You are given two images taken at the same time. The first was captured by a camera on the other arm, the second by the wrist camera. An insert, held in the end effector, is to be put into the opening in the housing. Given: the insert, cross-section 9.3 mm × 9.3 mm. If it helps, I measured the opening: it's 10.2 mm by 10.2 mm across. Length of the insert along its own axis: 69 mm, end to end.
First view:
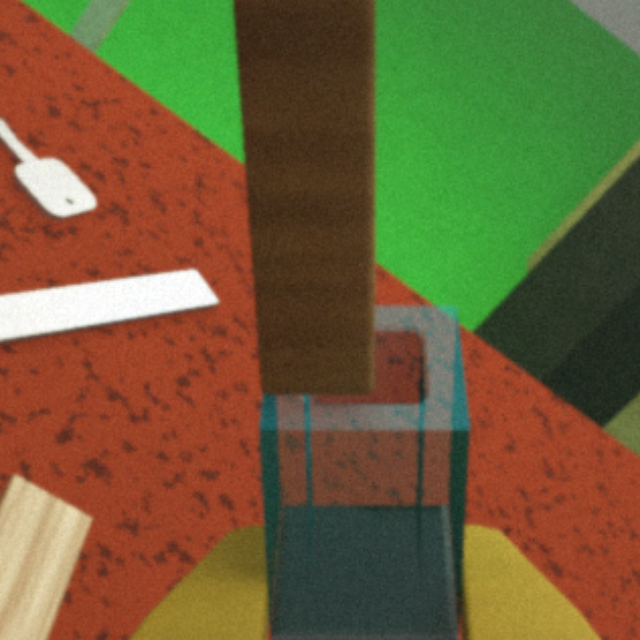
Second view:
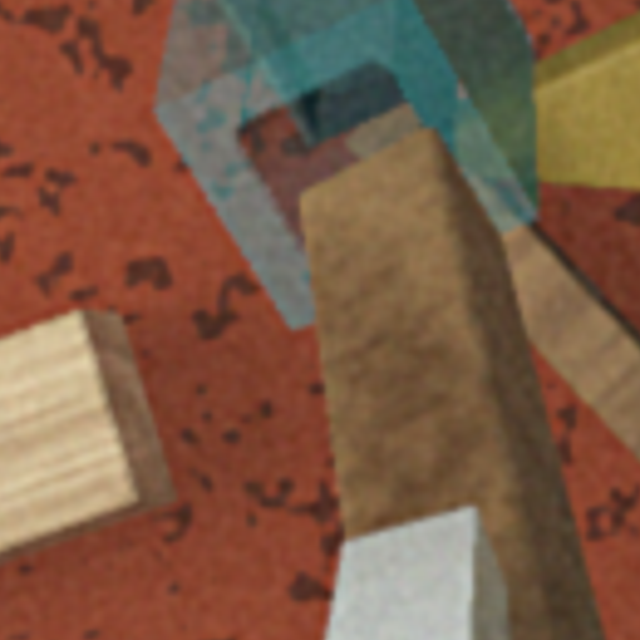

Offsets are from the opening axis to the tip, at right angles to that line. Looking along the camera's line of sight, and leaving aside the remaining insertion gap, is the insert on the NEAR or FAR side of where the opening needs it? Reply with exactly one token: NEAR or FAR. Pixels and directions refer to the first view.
NEAR
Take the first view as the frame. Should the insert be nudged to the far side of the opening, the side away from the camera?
Yes
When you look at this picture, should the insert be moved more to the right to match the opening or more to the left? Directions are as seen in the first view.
right
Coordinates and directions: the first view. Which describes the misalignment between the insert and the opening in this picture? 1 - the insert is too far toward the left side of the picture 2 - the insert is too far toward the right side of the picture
1
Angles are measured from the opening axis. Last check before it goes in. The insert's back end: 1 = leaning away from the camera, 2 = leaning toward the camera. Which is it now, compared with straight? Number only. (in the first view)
2
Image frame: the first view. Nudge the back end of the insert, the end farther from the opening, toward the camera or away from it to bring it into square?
Away from it
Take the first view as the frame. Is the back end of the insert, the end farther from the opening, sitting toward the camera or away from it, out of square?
Toward the camera
